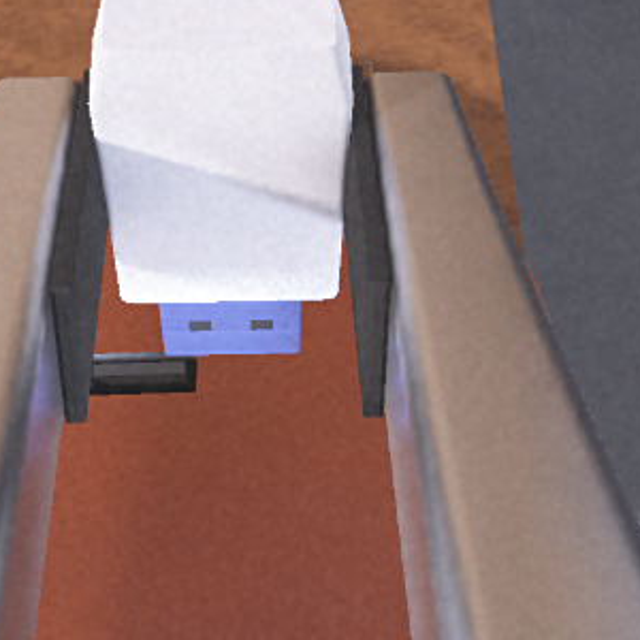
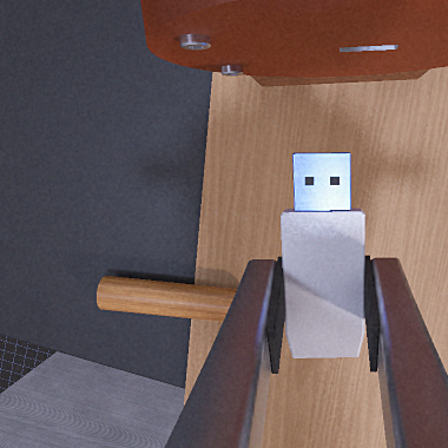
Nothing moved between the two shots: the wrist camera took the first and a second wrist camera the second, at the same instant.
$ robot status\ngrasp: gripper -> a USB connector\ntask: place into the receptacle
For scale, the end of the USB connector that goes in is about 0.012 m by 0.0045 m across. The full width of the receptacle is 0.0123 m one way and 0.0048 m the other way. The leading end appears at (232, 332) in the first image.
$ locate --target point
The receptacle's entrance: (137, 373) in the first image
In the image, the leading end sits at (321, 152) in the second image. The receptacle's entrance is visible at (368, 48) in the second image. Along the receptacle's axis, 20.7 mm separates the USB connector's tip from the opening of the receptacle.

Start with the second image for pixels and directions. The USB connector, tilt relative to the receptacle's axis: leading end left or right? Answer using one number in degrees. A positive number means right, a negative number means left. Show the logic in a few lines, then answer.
Leading end at (321, 152)
30 mm back along its center line: (324, 290)
If it were straight, that would be at (329, 290)
The difference has a component of 5.0 px left
At about 4.46 px/mm, that's 5.0 / 4.46 = 1.1 mm
Its tail end leans asin(1.1 / 30) = 2° that way, so its leading end points right
So: 2
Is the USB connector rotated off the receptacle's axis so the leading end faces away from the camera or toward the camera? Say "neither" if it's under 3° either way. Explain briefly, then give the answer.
Leading end at (321, 152)
30 mm back along its center line: (324, 290)
If it were straight, that would be at (329, 290)
The difference has a component of 0.2 px toward the camera
At about 1.28 px/mm, that's 0.2 / 1.28 = 0.2 mm
Its tail end leans asin(0.2 / 30) = 0° that way
So: neither
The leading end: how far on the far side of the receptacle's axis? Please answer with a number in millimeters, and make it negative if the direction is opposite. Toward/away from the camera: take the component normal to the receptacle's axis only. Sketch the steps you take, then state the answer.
The second image: leading end at (321, 152), receptacle at (368, 48)
The first image: leading end at (232, 332), receptacle at (137, 373)
Let g be the gap along the axis, d the offset away from the second image's camera, and s the offset to the right in the second image
s ≈ -10.7 mm
In the second image it looks 19.1 mm out along the axis: 0.98 g + 0.17 d + 0.01 s = 19.1
In the first image it looks 1.3 mm out along the axis: 0.45 g + 0.87 d + 0.19 s = 1.3
Solving: g = 20.8 mm, d = -6.9 mm
So: -6.9
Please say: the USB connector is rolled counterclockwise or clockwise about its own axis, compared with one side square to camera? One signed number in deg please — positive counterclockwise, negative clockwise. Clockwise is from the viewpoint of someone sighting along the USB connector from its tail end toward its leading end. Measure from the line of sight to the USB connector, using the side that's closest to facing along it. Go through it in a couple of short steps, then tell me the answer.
Across its leading end, its midline runs from (293, 152) to (350, 152)
Square to the camera, that would run from (292, 152) to (350, 152)
So it's rolled about 1° counterclockwise
So: 1
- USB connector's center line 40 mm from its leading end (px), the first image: (220, 58)
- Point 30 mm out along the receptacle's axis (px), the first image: (100, 220)
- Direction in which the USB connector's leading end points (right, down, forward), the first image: [-0.01, 0.58, 0.82]
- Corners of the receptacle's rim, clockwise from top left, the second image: (339, 47), (398, 44), (396, 49), (339, 52)
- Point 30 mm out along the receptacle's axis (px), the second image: (373, 192)
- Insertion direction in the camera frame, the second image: [-0.05, -0.97, -0.25]
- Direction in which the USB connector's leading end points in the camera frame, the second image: [-0.01, -0.97, -0.25]
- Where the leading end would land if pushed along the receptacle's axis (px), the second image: (315, 44)
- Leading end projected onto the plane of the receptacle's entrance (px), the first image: (243, 428)
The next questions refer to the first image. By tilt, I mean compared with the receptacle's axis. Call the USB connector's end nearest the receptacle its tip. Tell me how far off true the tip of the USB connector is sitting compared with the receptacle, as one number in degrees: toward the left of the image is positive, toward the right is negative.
2°
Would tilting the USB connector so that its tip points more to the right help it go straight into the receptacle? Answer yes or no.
yes
